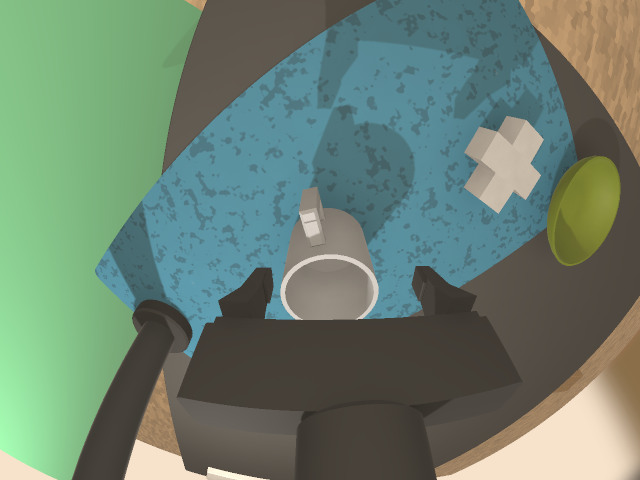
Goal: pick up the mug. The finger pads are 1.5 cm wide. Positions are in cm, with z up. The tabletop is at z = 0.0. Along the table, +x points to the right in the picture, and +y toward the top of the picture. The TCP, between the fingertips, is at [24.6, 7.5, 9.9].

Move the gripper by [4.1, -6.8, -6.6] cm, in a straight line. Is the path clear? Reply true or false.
false

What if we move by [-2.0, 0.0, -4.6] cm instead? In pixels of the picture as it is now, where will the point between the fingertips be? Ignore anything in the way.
[313, 240]

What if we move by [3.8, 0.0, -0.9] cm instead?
[401, 267]
